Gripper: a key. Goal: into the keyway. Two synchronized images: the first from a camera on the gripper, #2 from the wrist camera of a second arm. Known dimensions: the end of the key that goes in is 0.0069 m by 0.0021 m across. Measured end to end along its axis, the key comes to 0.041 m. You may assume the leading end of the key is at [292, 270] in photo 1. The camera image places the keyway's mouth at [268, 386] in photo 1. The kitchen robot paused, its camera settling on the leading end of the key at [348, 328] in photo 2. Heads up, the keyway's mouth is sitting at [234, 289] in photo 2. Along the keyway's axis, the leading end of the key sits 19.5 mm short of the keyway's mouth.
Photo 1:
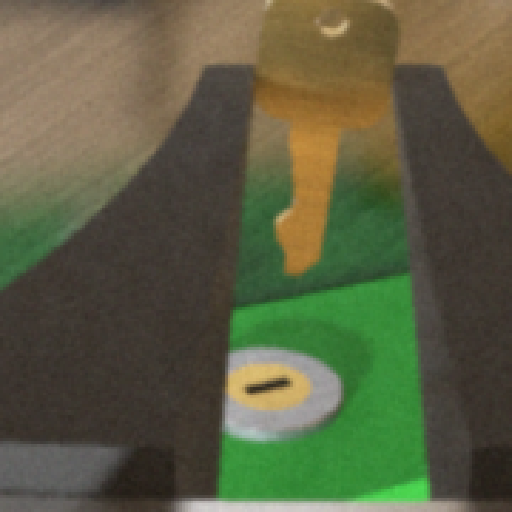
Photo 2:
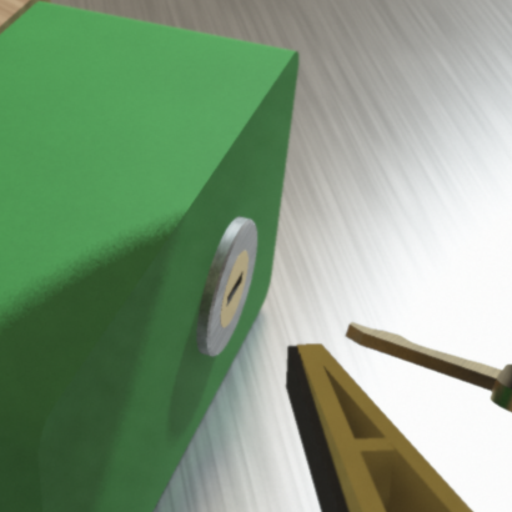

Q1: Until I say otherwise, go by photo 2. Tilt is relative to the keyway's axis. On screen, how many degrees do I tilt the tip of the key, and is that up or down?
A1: 4°, down

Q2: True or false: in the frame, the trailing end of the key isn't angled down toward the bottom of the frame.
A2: False

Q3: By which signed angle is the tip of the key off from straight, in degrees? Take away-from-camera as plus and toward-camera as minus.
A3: +5°

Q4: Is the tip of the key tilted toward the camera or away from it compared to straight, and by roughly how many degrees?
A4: Away from the camera, 5°

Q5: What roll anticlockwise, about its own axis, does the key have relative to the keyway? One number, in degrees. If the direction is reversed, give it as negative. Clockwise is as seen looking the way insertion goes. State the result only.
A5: -28

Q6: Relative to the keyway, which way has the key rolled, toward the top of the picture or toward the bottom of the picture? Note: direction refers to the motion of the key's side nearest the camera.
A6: up

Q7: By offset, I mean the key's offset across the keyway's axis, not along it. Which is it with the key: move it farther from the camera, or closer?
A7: Move it farther from the camera, 2.5 mm.

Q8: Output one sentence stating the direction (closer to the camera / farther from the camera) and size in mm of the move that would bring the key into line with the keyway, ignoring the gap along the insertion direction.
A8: Move it 2.5 mm farther from the camera.

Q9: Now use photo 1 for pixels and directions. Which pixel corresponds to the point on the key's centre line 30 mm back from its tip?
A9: [323, 72]

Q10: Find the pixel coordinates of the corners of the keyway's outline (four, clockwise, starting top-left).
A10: [241, 386], [286, 376], [294, 385], [249, 395]

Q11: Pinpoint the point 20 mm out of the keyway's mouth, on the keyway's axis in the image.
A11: [273, 268]

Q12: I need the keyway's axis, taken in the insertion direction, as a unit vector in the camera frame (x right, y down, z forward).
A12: [-0.06, 0.94, 0.34]

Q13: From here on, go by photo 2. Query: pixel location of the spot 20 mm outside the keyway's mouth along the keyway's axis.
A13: [355, 322]

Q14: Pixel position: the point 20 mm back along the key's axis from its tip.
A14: [477, 373]

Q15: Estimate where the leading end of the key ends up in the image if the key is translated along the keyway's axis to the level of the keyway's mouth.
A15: [229, 295]

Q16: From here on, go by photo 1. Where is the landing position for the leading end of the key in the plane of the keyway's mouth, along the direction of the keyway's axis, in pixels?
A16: [286, 384]

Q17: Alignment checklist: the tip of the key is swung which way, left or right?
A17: left

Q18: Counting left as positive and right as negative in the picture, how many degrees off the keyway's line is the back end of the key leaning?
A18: -5°
